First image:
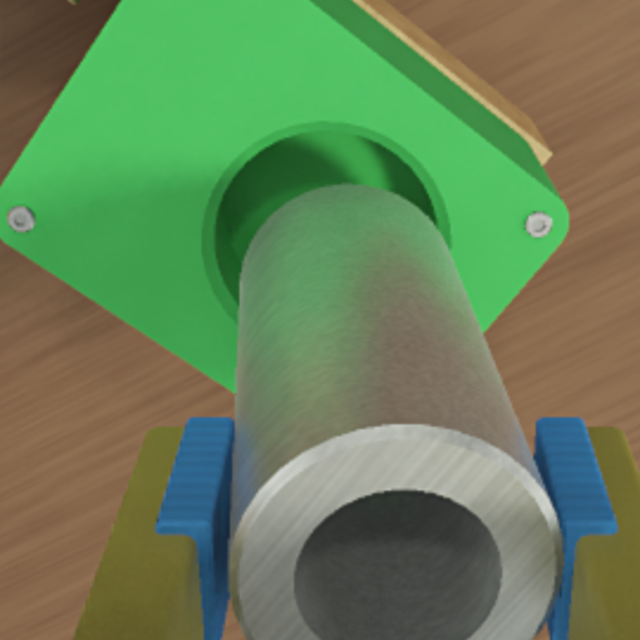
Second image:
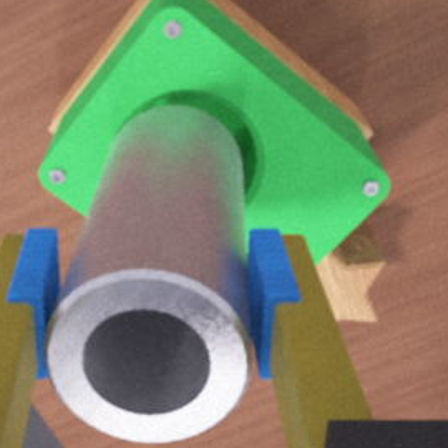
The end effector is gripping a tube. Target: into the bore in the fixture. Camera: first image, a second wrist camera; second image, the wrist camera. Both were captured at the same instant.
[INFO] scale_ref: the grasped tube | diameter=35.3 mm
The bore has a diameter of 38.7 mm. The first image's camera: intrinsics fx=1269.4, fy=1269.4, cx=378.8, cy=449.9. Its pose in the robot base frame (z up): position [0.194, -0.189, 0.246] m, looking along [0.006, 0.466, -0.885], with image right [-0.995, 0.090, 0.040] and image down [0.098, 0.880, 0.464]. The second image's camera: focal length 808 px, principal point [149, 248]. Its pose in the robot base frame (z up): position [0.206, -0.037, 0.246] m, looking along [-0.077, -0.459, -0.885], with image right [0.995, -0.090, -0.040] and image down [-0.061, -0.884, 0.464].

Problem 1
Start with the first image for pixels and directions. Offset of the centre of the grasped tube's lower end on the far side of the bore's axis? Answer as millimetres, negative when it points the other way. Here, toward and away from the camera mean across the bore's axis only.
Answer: 3.4
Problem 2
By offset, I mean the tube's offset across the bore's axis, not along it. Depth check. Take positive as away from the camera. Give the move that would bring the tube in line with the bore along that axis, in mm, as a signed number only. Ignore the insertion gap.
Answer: -3.4
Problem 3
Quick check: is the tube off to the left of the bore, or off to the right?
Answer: It's off to the right.
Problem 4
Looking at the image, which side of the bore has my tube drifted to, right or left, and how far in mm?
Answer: Right, 3.3 mm
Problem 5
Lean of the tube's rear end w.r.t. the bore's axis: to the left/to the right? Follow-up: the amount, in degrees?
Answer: right, 2°
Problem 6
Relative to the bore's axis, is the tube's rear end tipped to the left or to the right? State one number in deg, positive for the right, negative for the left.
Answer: 2
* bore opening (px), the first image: [326, 246]
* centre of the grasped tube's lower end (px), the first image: [348, 289]
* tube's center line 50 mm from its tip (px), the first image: [371, 425]
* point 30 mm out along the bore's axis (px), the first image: [327, 311]
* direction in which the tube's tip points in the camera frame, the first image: [-0.08, -0.46, 0.88]
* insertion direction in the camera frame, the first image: [-0.04, -0.46, 0.88]
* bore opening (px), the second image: [187, 165]
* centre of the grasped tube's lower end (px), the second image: [174, 170]
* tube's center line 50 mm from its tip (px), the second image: [161, 261]
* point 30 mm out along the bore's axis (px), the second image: [187, 210]
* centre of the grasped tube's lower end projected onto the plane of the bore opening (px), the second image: [175, 153]
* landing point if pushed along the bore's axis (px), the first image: [346, 264]
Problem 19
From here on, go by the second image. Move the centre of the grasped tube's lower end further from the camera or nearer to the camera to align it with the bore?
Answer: further
